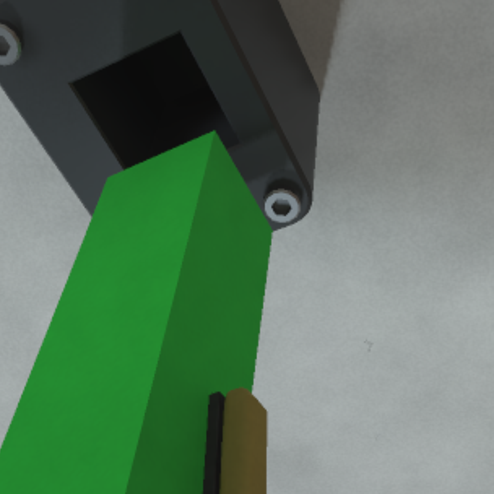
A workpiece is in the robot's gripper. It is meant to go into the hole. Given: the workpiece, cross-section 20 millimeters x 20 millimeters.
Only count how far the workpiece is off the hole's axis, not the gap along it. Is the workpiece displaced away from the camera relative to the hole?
Yes
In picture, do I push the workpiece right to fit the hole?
No
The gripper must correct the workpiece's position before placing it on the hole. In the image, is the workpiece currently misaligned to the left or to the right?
To the right
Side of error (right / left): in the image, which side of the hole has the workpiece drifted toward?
Right
